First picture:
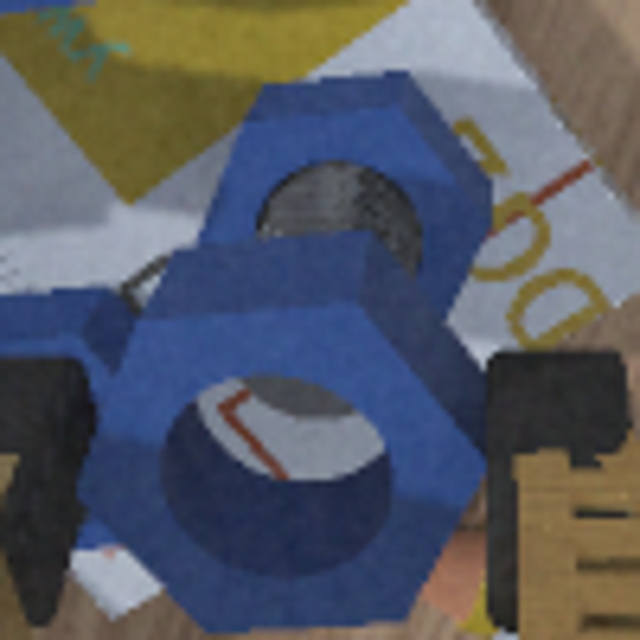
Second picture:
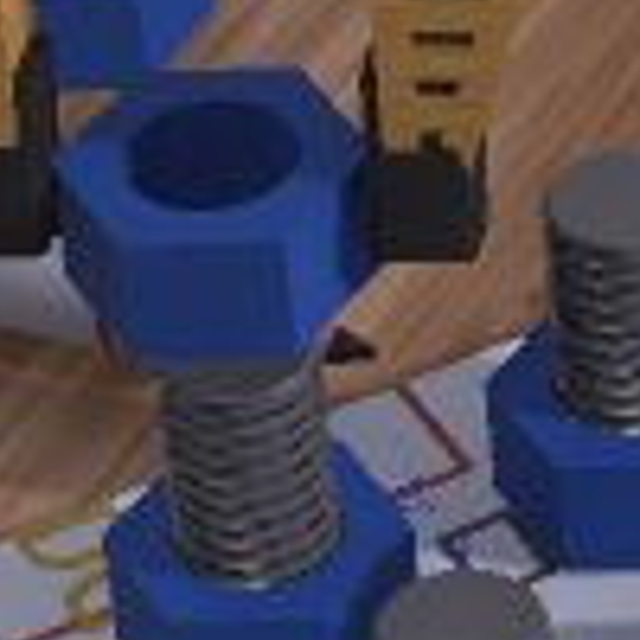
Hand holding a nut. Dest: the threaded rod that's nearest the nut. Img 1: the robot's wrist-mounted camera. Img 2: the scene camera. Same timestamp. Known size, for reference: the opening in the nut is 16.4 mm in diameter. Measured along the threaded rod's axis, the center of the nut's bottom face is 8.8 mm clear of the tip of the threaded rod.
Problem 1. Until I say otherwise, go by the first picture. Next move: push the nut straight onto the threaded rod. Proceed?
Yes. It's lined up and straight, so slide it straight on.

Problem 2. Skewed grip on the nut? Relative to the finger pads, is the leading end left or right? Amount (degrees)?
0.0°

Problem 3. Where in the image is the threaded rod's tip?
(312, 340)

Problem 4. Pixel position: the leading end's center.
(299, 390)

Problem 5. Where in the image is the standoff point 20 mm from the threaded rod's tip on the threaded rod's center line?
(280, 462)

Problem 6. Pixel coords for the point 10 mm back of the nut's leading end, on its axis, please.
(282, 454)

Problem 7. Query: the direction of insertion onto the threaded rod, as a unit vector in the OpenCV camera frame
[0.03, -0.38, 0.93]

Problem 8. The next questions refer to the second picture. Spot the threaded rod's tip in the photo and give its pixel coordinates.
(234, 347)

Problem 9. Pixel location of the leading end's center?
(225, 272)

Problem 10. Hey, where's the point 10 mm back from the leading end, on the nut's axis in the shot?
(214, 186)

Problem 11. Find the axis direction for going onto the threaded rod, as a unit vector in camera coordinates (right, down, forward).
[0.09, 0.82, 0.57]

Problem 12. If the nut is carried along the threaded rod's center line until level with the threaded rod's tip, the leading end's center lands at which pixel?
(234, 347)

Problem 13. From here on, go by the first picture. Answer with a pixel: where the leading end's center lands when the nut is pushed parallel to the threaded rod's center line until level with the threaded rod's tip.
(311, 341)
